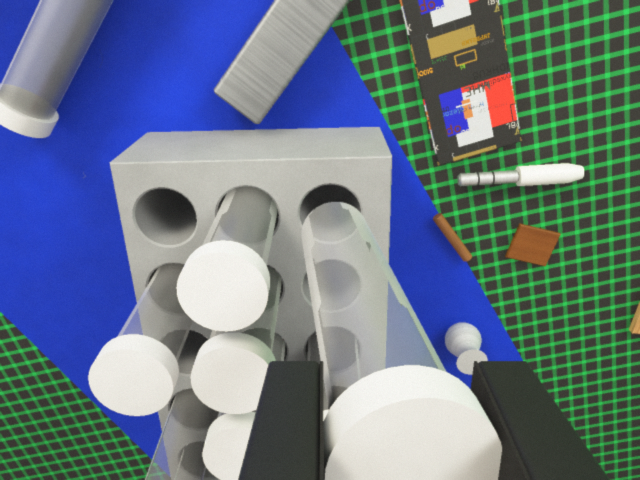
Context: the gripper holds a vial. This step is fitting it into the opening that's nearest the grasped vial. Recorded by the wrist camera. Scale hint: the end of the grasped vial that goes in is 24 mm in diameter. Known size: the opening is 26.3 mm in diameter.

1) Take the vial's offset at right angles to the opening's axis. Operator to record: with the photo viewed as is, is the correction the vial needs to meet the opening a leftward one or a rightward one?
Leftward

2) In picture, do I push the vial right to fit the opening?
No

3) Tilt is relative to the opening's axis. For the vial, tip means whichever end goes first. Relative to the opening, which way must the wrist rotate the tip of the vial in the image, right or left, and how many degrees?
Right, 5 degrees

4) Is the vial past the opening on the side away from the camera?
No

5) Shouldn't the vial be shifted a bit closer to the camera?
No

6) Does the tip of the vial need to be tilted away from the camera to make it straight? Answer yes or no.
no
